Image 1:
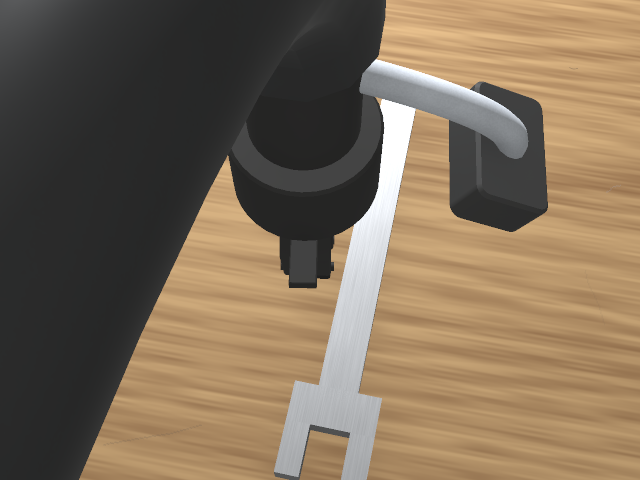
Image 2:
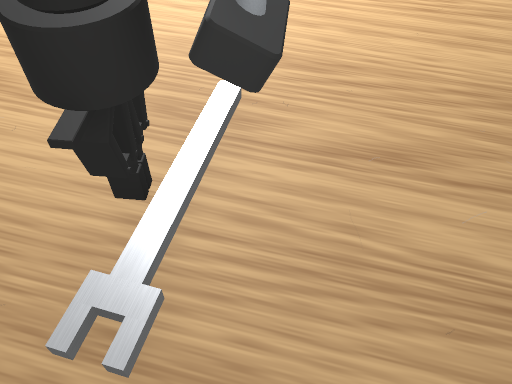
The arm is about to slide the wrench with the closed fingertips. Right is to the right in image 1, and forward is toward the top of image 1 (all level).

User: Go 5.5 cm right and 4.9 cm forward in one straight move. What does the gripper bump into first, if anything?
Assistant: The wrench
